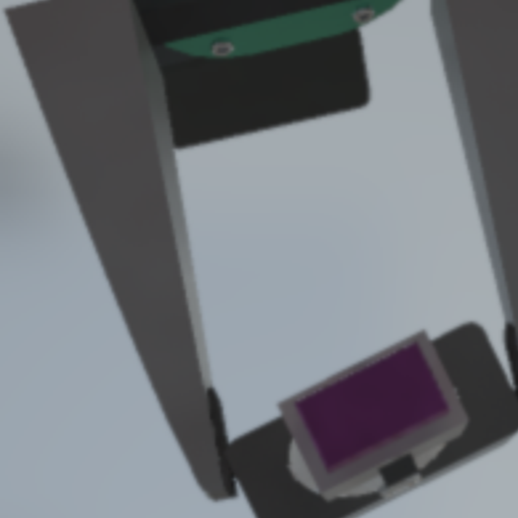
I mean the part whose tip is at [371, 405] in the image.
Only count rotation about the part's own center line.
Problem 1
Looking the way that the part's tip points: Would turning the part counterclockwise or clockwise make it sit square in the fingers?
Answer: counterclockwise
